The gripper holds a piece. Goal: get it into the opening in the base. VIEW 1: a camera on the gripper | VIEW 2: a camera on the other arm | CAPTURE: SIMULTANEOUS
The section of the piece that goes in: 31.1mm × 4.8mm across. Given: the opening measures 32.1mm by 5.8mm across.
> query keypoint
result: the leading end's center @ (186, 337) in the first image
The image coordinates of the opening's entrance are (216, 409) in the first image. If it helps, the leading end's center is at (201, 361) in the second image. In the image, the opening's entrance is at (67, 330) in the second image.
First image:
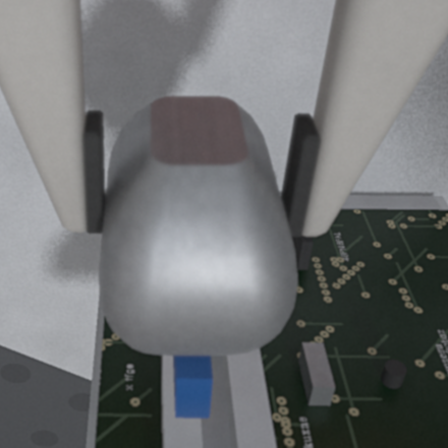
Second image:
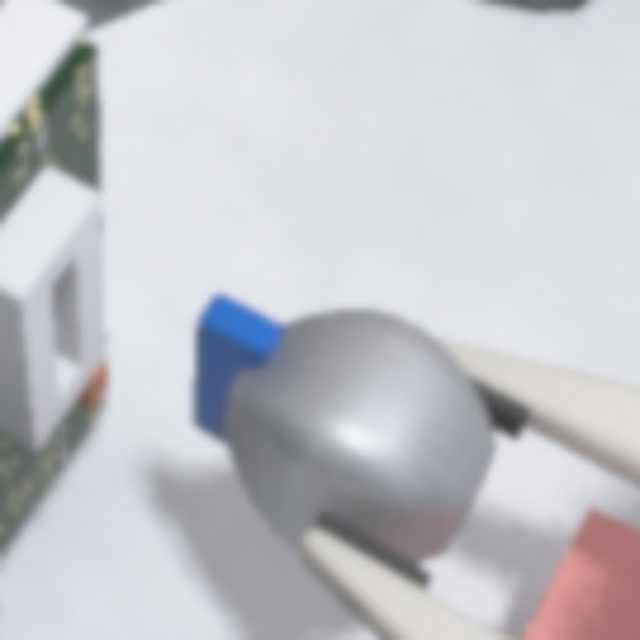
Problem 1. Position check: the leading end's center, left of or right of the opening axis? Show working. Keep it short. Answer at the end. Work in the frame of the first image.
Leading end at (186, 337), opening at (216, 409)
Gap along the axis ≈ 17.3 mm
Pushed straight in, it lands at (182, 404)
Its miss has a component of 34.7 px left
Scale that way ≈ 5.81 px/mm
Offset = 34.7 / 5.81 = 6.0 mm
=> left
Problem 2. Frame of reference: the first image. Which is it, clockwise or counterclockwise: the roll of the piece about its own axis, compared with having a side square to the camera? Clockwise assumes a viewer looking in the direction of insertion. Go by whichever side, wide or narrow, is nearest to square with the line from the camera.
counterclockwise
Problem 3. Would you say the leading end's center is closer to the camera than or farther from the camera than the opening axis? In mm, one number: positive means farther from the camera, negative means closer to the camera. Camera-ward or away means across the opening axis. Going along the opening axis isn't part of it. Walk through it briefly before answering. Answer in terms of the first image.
The first image: leading end at (186, 337), opening at (216, 409)
The second image: leading end at (201, 361), opening at (67, 330)
Let g be the gap along the axis, d the offset away from the first image's camera, and s the offset to the right in the first image
s ≈ -6.0 mm
In the first image it looks 10.1 mm out along the axis: 0.59 g + 0.81 d + 0.03 s = 10.1
In the second image it looks 17.5 mm out along the axis: 0.96 g + 0.24 d - 0.15 s = 17.5
Solving: g = 17.3 mm, d = 0.1 mm
=> 0.1
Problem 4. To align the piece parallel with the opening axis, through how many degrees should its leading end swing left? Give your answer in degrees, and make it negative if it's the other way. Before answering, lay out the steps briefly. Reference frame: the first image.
Leading end at (186, 337)
30 mm back along its center line: (194, 184)
If it were straight, that would be at (197, 183)
The difference has a component of 2.9 px left
At about 7.61 px/mm, that's 2.9 / 7.61 = 0.4 mm
Its rear end leans asin(0.4 / 30) = 1° that way, so its leading end points right
=> 1
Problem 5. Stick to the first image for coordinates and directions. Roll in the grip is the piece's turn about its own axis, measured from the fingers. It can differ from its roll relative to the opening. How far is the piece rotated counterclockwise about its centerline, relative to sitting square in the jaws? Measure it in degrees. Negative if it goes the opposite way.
0
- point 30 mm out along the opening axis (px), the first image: (231, 283)
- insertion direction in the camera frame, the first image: [0.00, 0.81, 0.59]
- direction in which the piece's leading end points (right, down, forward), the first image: [0.02, 0.80, 0.60]
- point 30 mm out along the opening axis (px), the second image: (264, 439)
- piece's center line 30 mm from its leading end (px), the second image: (407, 469)
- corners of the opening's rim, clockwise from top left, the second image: (76, 252), (81, 369), (59, 400), (51, 286)
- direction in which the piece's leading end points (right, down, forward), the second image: [-0.84, -0.44, 0.31]
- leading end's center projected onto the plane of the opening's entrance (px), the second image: (91, 300)
